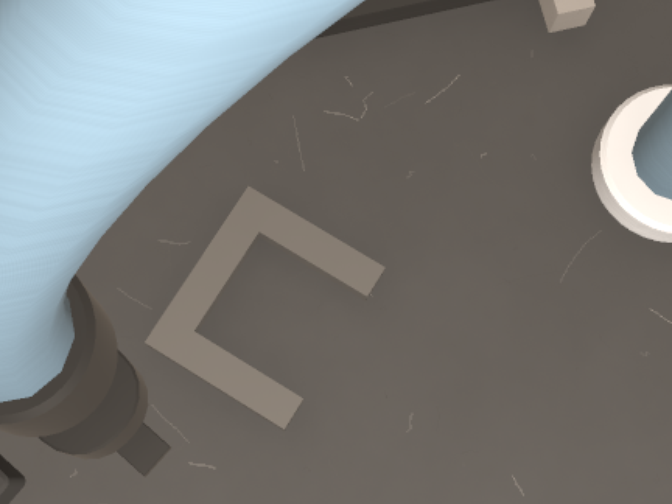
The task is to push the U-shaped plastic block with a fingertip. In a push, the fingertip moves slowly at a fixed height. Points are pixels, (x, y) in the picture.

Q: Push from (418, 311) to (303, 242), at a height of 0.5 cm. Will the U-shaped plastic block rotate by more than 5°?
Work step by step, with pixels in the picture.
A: In the picture, it goes mostly left.
The center of mass is at (251, 298).
The push's line passes above the center of mass.
Pushing left, above the center of mass, turns it counterclockwise.
Answer: Yes
